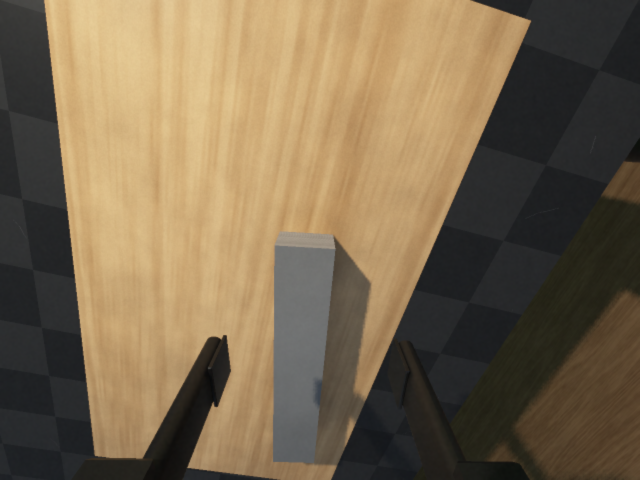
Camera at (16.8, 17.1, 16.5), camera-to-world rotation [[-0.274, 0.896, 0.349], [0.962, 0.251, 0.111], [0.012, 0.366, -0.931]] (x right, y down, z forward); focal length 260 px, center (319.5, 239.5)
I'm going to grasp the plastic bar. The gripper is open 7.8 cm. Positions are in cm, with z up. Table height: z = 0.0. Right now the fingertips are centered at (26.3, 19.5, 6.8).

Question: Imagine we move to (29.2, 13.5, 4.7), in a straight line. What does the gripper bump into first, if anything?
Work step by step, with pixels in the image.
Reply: Path of the gripper's tip: (310, 354) to (196, 343)
Height above the table: 6.8 cm to 4.7 cm
Nothing is in the way.
Answer: Nothing

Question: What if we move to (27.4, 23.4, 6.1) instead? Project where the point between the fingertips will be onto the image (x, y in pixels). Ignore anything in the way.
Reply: (375, 374)

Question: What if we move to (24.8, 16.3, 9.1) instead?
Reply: (236, 356)
